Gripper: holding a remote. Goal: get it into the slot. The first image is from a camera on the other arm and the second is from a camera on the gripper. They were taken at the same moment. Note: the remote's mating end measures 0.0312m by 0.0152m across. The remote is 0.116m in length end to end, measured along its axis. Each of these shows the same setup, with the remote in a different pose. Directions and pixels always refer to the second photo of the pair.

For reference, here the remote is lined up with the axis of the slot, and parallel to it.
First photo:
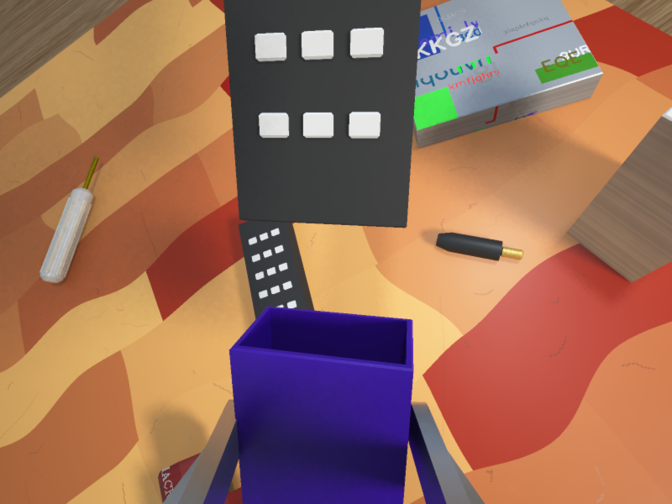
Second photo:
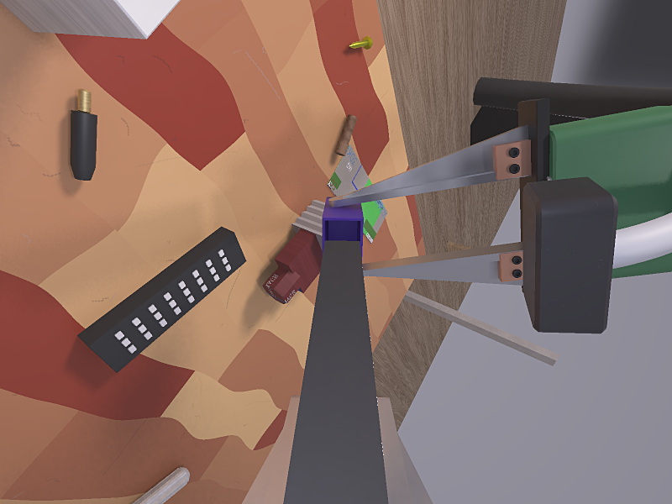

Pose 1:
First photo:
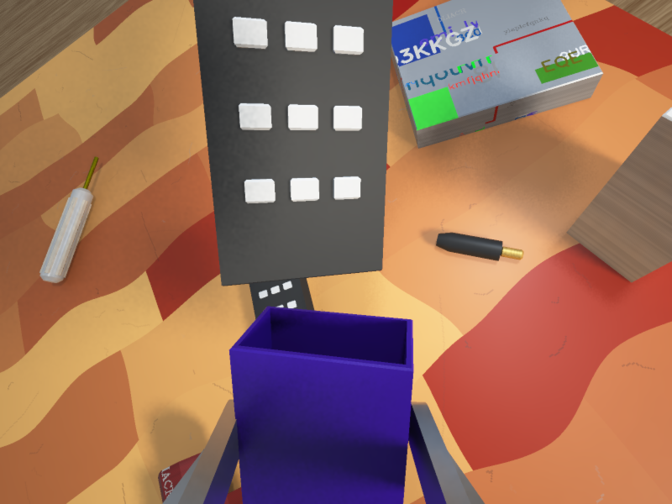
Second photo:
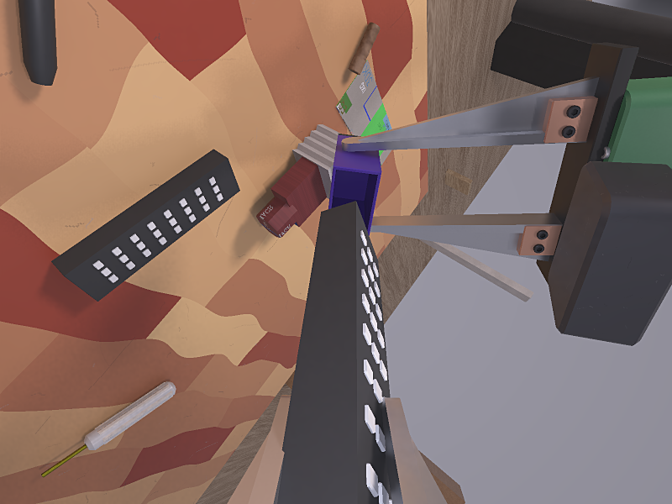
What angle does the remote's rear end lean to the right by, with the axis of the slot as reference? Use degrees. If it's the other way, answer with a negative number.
0

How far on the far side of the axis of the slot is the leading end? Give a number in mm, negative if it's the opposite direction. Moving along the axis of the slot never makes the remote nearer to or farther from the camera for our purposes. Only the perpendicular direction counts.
6

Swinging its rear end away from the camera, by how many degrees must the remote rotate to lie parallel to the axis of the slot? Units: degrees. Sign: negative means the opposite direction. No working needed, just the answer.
0

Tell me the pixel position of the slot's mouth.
(351, 207)

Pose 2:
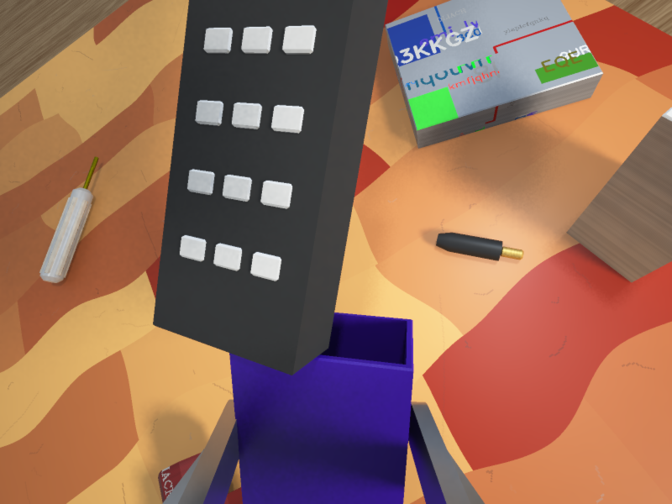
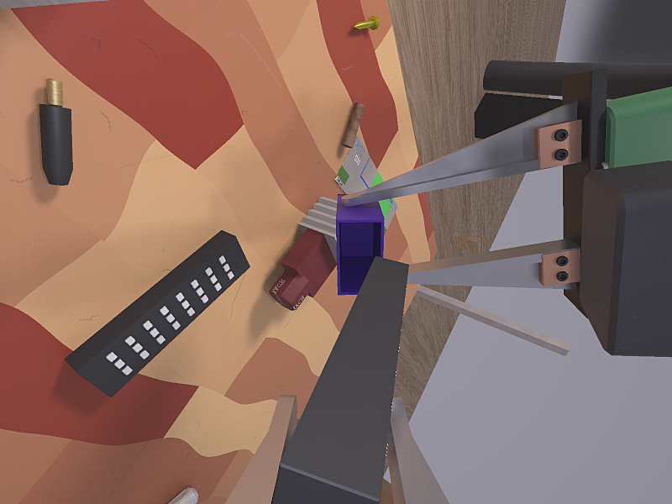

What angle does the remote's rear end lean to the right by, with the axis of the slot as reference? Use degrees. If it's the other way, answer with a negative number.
-10

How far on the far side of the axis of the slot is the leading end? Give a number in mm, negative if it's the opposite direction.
17

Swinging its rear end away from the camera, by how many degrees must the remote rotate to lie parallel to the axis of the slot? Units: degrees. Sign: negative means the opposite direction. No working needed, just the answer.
9

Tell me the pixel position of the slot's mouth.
(360, 258)

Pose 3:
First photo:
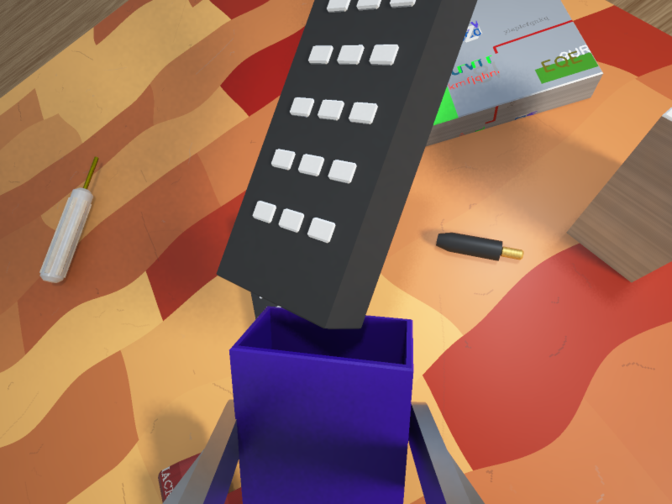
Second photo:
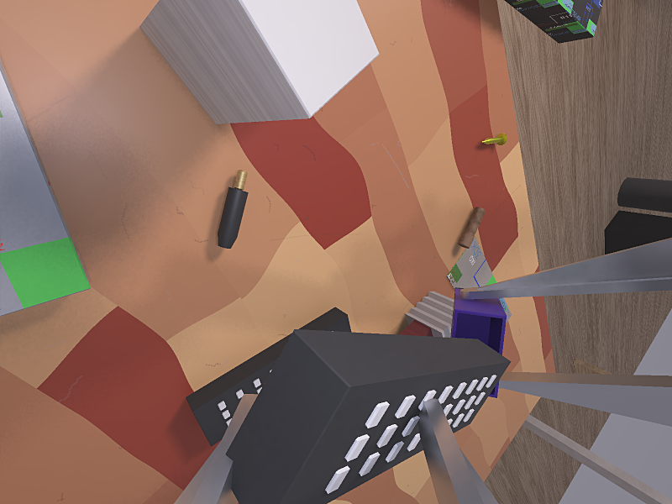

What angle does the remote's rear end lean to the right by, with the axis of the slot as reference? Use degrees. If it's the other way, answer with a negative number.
-16

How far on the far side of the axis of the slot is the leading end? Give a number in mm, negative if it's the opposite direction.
9

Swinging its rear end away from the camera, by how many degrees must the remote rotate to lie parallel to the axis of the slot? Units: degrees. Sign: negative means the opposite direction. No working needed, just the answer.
20

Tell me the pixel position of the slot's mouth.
(475, 353)

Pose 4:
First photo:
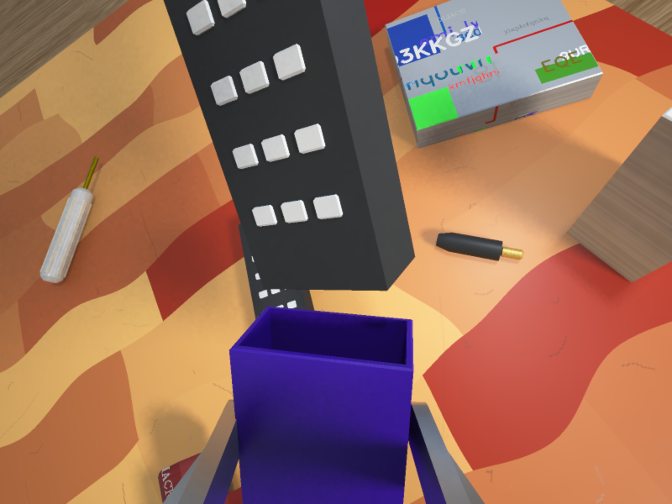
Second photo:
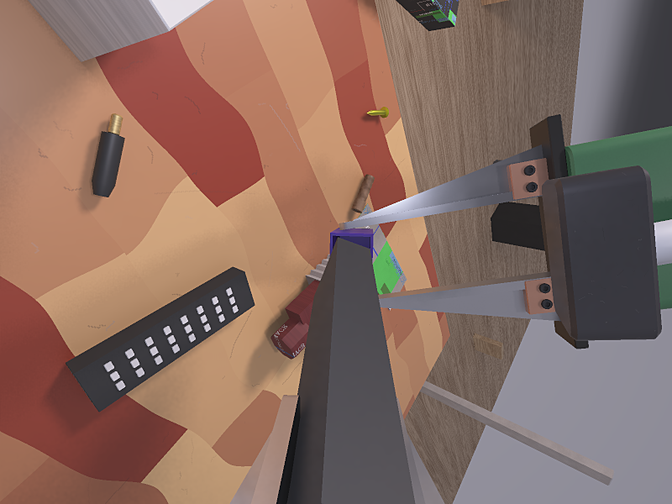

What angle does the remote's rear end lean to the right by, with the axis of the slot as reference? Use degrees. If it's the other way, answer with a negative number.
4

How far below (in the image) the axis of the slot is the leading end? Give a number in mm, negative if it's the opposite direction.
-1

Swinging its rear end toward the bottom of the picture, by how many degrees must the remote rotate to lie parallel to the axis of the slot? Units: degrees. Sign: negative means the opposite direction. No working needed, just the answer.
-14

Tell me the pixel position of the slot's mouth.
(350, 271)

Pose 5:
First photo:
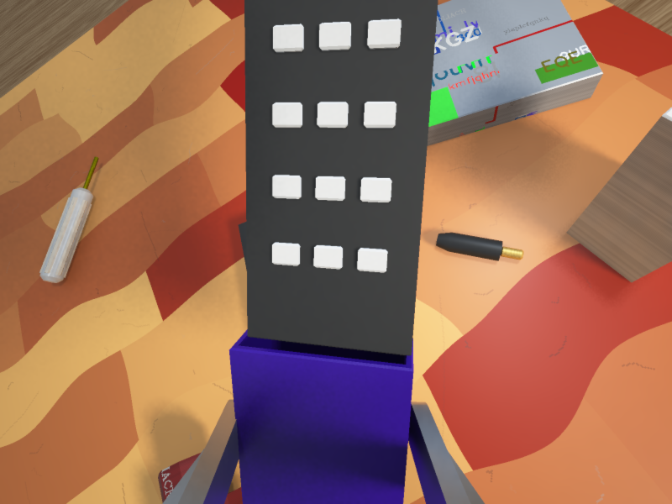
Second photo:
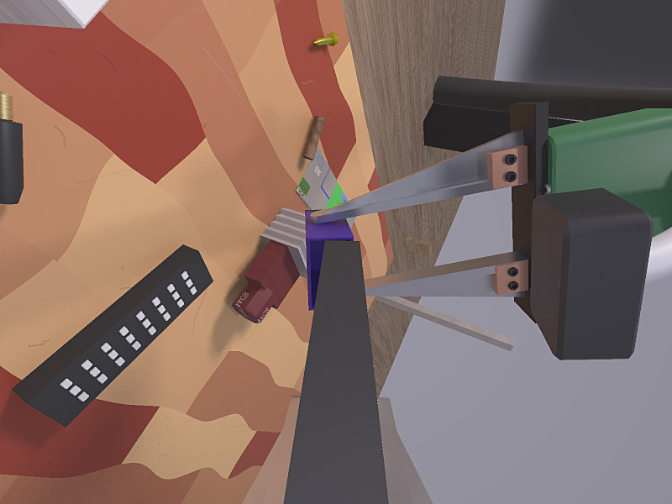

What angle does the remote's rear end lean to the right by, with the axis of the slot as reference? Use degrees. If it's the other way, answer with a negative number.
-7

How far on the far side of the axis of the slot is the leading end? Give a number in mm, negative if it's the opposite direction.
-1

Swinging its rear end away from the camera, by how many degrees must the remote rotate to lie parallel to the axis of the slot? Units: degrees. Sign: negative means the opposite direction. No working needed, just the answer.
2

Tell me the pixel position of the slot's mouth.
(330, 275)
